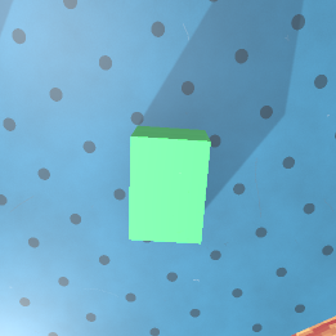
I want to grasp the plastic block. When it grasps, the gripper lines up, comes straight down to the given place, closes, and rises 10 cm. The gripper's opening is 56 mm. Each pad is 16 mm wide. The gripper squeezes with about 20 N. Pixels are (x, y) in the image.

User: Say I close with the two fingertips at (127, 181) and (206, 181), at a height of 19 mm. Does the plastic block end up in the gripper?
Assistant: Yes
